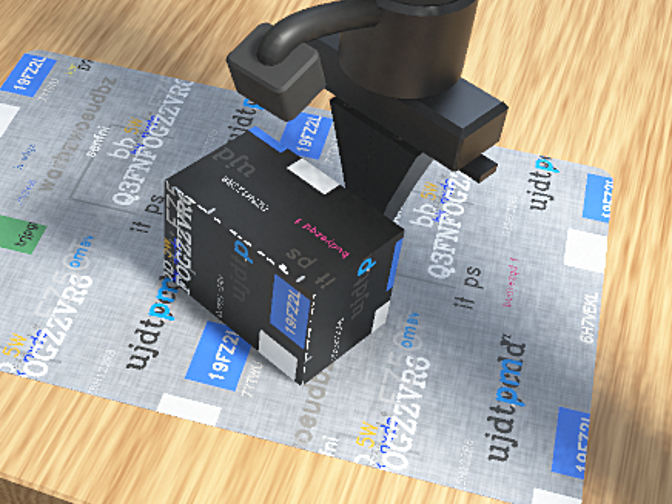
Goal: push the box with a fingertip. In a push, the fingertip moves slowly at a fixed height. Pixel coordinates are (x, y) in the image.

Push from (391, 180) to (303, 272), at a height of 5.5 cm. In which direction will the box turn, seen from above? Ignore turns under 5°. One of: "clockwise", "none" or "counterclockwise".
clockwise
